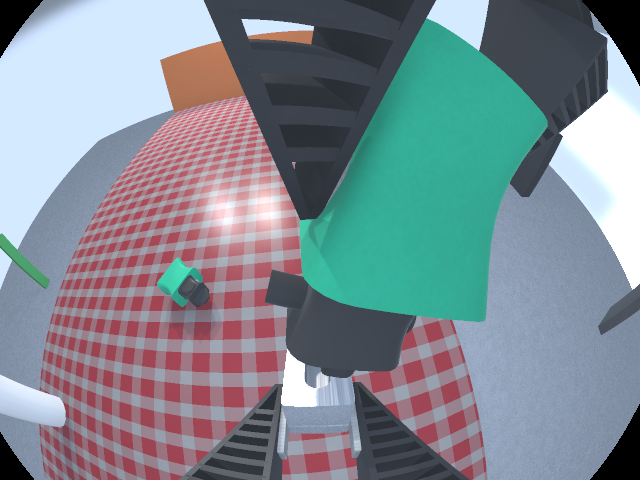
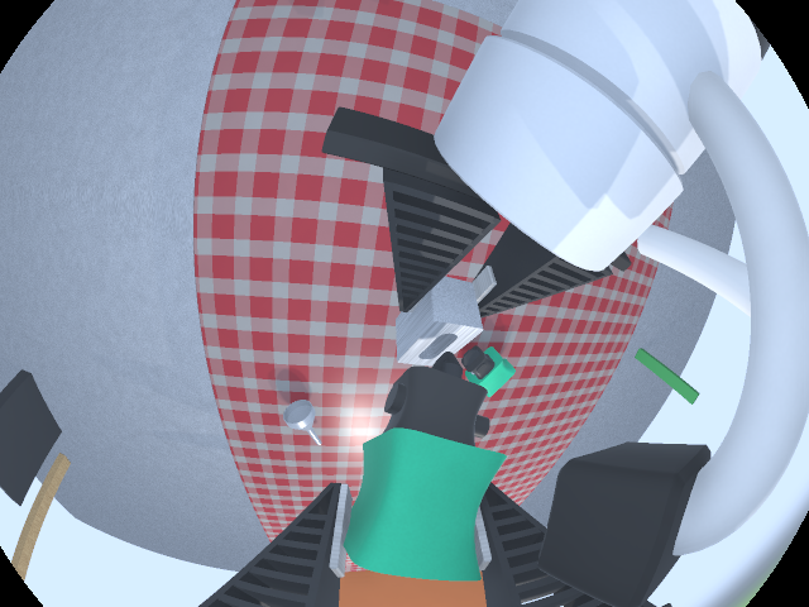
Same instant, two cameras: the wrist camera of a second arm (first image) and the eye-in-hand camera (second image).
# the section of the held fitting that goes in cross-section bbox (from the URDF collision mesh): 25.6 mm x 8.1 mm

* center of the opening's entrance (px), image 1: (317, 359)
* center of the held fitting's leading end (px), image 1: (325, 362)
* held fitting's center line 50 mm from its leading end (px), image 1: (391, 197)
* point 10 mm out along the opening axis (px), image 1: (316, 339)
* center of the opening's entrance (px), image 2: (437, 347)
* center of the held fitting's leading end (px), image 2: (444, 357)
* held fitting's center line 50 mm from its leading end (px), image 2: (414, 488)
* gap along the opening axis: 8.9 mm
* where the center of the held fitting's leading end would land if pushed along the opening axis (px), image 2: (442, 337)
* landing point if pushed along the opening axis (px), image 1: (325, 379)
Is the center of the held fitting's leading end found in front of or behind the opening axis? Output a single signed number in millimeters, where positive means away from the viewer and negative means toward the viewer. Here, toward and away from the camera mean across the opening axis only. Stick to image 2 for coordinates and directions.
-9.2
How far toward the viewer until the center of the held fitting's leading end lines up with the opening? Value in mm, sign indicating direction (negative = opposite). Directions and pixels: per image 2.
-9.2
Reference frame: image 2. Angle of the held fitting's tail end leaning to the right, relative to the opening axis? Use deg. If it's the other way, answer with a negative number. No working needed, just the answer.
-15.7
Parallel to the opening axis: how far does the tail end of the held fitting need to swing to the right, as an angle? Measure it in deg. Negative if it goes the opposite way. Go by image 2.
15.7
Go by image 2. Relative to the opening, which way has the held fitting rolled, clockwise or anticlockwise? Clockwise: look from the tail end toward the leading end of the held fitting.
anticlockwise
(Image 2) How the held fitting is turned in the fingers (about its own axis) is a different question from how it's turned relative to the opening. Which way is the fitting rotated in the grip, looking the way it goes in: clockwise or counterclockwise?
clockwise
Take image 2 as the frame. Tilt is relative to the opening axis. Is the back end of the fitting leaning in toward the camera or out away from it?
toward
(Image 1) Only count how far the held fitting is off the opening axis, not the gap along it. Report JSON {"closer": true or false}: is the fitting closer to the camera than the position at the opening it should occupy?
{"closer": true}
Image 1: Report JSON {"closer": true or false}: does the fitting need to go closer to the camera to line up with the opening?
{"closer": false}
